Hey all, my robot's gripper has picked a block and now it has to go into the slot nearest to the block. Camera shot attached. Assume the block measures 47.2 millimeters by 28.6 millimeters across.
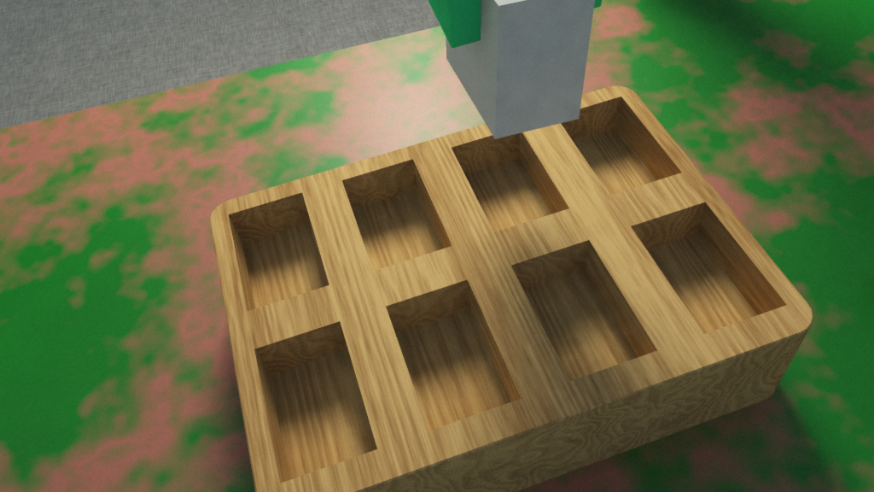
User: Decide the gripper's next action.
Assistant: Swing the block's rear end 3° left and 3° to the near side, pivoting on its bottom. Shift the block 1 mm left and 1 mm to the far side. Then push it straight in.
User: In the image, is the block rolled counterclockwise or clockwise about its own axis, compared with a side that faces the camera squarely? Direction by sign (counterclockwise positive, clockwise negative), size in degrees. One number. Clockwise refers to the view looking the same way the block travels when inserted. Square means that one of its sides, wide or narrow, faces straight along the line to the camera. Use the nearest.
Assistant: 23
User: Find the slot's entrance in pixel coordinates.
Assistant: (507, 176)
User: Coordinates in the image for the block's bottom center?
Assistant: (509, 87)
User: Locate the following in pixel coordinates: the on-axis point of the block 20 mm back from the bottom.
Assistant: (511, 34)
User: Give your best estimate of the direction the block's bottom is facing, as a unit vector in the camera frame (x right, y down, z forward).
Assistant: [0.04, 0.67, 0.74]
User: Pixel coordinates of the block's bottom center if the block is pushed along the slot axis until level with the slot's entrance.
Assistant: (511, 178)
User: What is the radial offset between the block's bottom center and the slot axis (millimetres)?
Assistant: 2
